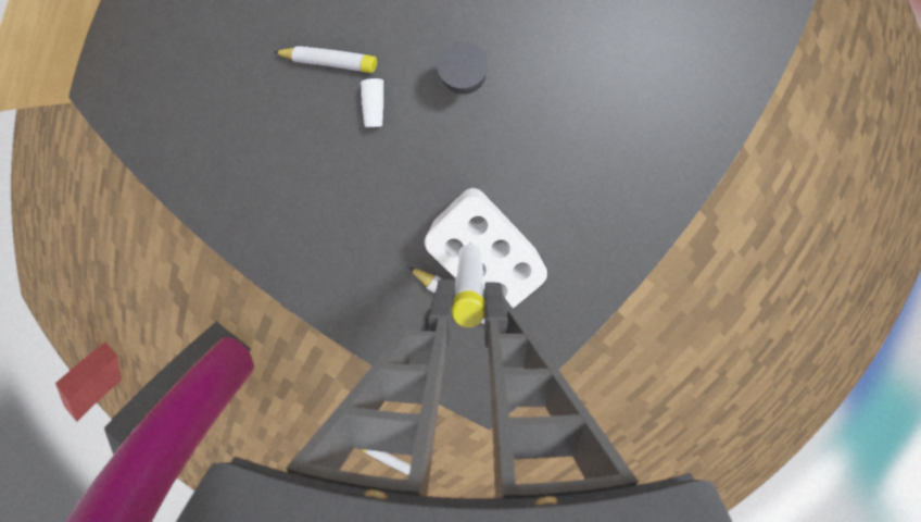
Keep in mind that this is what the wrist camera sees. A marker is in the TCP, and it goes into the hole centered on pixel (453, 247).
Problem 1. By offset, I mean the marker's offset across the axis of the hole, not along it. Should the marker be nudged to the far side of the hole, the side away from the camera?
Yes
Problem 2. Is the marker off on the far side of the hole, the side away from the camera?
No
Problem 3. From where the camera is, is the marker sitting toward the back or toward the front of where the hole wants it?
front
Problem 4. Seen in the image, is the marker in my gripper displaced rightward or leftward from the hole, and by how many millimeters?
Rightward, 12.4 mm
